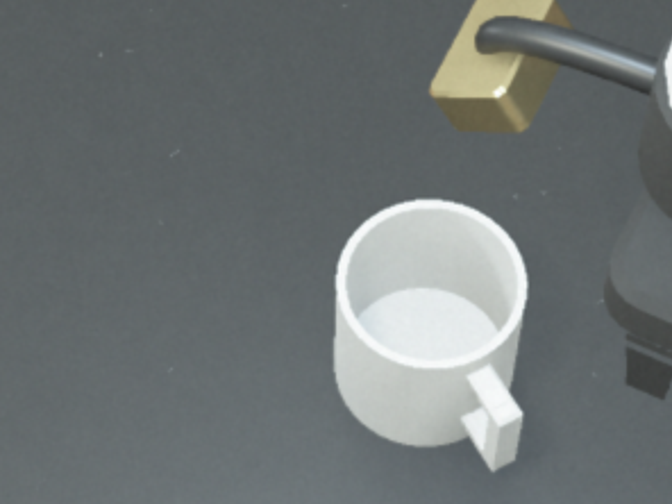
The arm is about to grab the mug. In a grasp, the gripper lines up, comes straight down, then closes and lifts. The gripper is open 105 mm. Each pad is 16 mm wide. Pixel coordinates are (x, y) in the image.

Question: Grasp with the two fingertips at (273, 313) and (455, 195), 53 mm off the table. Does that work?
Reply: No.
